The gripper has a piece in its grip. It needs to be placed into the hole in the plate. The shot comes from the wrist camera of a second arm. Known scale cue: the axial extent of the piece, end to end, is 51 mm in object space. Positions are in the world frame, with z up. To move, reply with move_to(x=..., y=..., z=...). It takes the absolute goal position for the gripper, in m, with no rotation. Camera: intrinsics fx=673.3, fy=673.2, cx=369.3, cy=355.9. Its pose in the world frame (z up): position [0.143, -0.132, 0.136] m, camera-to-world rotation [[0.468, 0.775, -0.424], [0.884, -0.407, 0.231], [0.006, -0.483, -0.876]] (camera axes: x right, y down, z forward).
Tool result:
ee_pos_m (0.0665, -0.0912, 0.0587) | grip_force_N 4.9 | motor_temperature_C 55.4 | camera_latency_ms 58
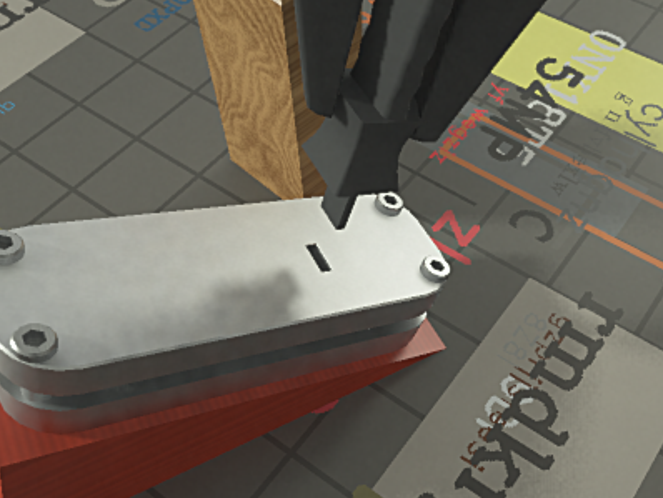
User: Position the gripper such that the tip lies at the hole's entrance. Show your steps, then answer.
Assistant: Now at (0.0665, -0.0912, 0.0587)
Move by (0.0002, -0.0035, -0.0097)
x: 0.0665 + 0.0002 = 0.0667
y: -0.0912 - 0.0035 = -0.0947
z: 0.0587 - 0.0097 = 0.0490
Final answer: move_to(x=0.0667, y=-0.0947, z=0.0490)
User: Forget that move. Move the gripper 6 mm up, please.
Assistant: move_to(x=0.0665, y=-0.0912, z=0.0647)
